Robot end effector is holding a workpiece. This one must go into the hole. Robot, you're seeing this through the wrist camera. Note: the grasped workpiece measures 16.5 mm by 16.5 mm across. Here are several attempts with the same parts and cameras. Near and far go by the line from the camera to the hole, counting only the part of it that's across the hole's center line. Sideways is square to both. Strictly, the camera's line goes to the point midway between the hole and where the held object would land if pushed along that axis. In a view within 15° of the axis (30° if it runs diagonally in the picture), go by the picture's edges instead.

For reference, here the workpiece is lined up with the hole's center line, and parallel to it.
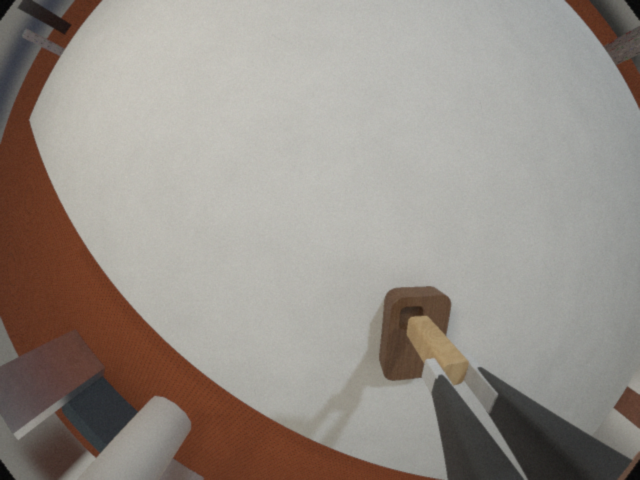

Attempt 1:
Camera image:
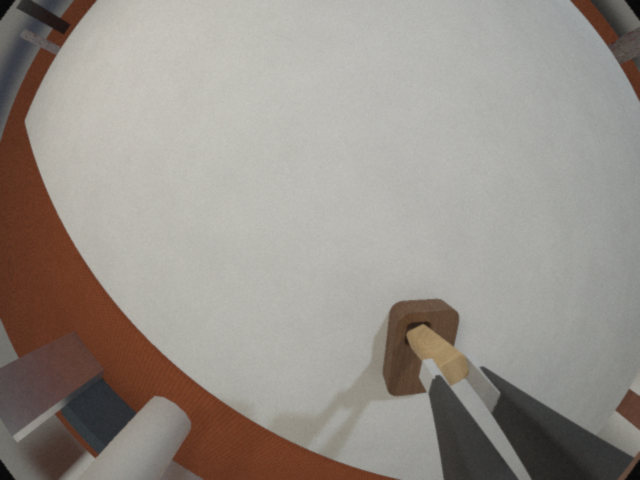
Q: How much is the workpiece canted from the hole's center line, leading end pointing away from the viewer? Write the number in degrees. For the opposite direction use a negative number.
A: 9
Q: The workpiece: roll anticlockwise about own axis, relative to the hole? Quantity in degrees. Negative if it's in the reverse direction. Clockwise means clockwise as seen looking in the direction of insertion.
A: 25

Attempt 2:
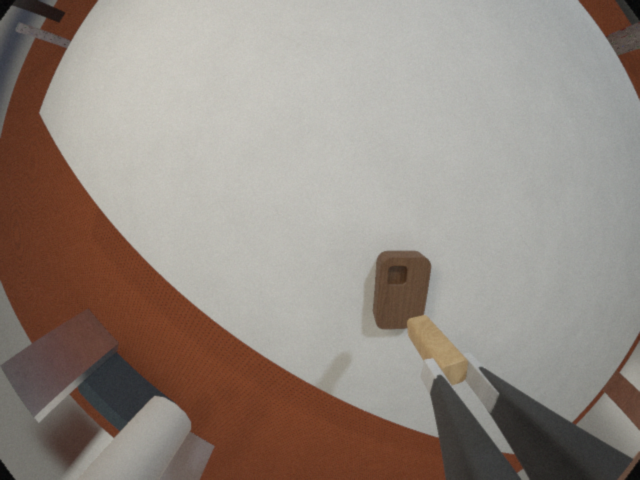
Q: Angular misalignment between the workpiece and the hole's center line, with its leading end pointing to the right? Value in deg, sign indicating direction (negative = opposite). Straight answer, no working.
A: -1
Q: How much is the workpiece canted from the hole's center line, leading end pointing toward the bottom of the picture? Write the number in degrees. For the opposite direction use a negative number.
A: 7
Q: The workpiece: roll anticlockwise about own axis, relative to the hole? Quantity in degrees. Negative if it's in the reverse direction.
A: 10

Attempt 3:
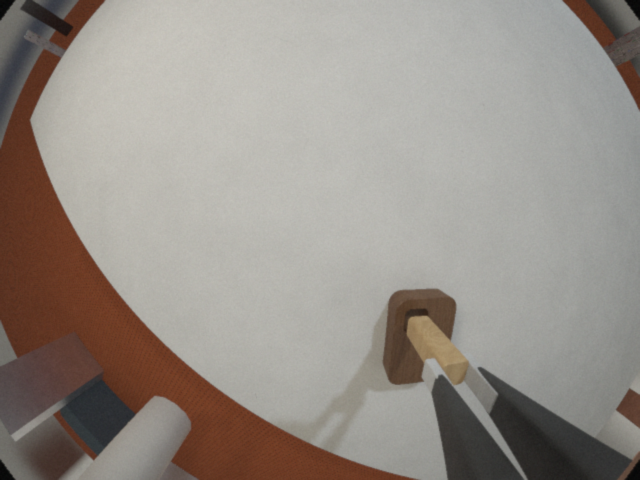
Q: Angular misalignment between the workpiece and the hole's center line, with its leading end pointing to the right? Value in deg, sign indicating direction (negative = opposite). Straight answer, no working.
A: 1
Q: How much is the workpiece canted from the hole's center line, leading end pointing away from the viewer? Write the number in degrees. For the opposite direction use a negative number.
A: -1
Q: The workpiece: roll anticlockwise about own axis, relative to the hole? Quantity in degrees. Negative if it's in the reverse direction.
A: 0

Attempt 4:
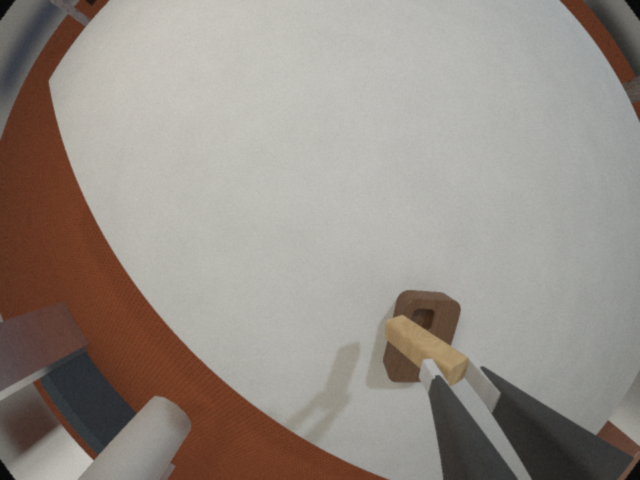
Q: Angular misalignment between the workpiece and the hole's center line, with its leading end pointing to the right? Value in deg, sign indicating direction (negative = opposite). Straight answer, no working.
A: -20
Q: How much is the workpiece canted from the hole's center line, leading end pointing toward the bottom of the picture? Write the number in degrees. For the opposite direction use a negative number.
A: -4
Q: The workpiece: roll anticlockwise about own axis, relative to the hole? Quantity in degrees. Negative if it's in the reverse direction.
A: 13

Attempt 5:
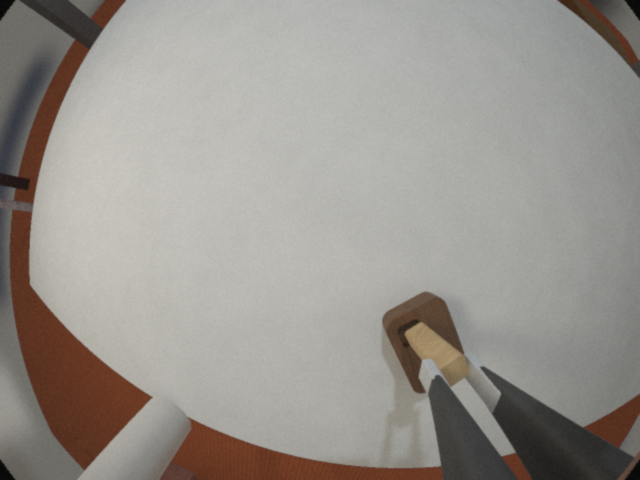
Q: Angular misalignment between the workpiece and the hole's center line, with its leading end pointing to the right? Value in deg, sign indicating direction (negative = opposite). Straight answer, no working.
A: -3
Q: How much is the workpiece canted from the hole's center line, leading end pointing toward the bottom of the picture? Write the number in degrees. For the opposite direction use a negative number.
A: 1
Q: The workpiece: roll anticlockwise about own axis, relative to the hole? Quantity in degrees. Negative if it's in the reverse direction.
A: 3
